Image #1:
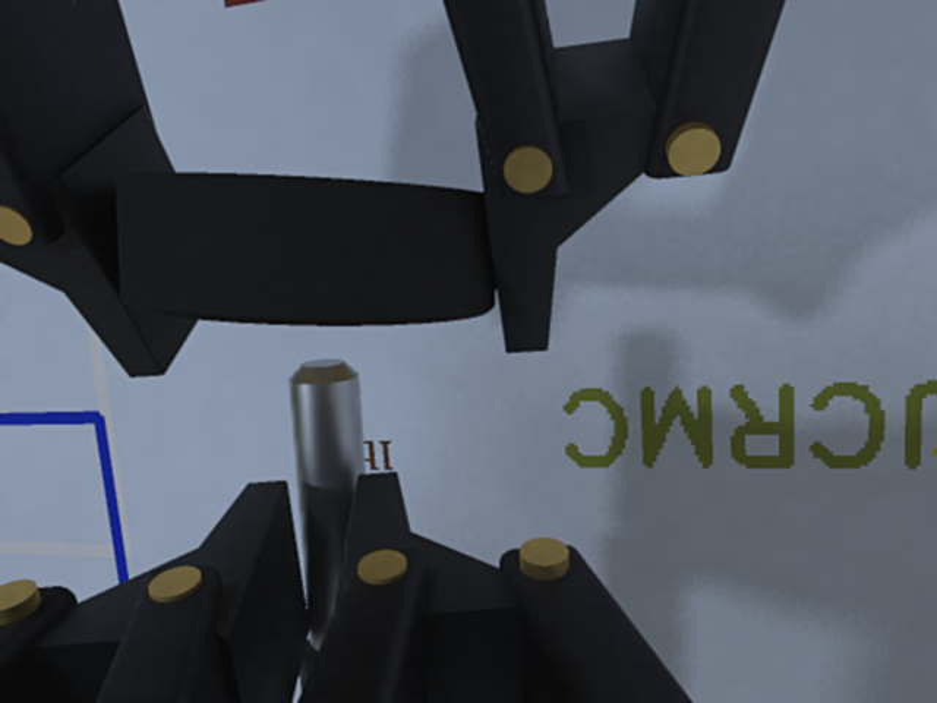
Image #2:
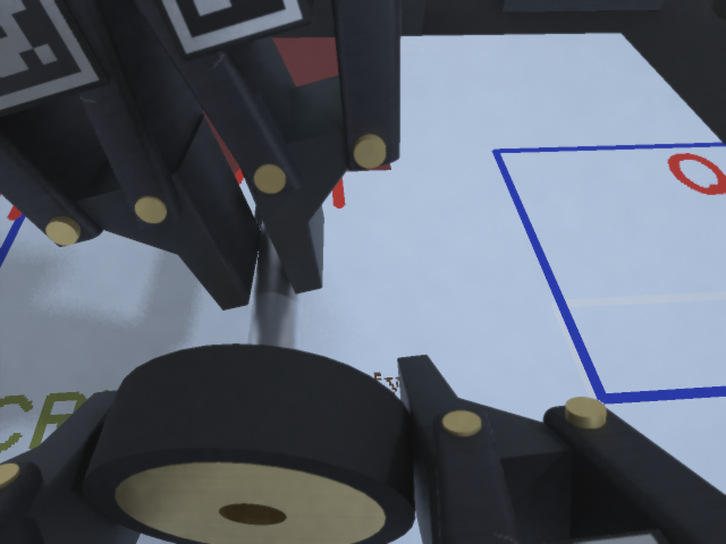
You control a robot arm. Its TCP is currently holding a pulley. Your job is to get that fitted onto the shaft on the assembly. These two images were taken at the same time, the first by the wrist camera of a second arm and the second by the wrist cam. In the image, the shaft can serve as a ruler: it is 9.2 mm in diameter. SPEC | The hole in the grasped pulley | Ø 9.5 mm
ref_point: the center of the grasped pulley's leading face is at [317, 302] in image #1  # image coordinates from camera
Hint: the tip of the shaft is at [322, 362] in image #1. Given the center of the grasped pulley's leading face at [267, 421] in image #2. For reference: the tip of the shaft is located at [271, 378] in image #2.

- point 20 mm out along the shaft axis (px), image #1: [310, 206]
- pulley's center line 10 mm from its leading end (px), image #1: [318, 223]
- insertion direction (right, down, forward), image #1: [0.04, 0.98, 0.17]
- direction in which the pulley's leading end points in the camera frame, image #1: [-0.04, 0.99, 0.16]
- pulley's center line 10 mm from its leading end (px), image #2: [257, 485]
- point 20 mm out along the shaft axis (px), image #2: [261, 500]
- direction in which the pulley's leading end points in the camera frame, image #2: [0.04, -0.75, 0.66]
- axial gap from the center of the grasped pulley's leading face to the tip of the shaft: 7.8 mm
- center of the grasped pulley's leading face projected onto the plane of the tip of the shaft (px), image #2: [271, 378]
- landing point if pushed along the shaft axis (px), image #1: [322, 363]

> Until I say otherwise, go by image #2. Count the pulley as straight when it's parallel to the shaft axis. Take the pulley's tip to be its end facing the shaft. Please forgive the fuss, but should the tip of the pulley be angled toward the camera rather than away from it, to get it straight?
No

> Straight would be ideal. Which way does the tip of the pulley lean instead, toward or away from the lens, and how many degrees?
Toward the lens, 2.1°
